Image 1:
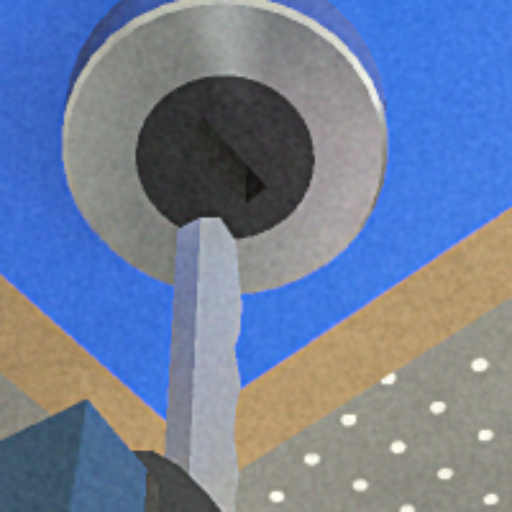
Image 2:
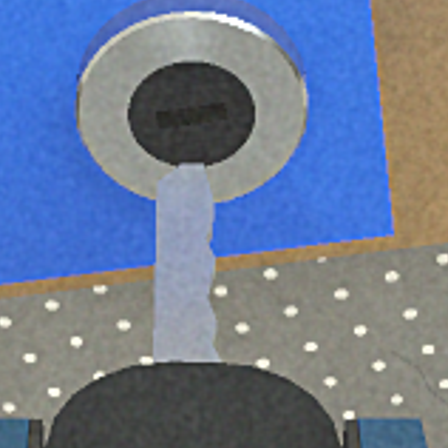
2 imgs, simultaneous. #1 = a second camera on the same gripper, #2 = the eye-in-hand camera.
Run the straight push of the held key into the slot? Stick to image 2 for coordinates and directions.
Not yet. Roll the held key 9.7° anticlockwise, as seen from its rear end. Move the held key 1 mm toward the viewer. Then guide it straight in.
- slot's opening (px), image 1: (225, 161)
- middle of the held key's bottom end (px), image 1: (216, 235)
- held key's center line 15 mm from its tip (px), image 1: (211, 377)
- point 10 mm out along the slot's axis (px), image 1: (222, 245)
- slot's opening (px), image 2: (191, 115)
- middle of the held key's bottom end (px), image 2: (192, 171)
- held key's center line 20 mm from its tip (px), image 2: (192, 308)
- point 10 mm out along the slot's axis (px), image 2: (192, 176)
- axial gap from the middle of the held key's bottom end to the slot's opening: 8 mm
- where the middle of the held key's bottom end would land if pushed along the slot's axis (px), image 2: (192, 120)
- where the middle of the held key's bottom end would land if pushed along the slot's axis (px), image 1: (218, 165)
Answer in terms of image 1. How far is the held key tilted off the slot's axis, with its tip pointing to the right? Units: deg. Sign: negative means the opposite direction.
0.1
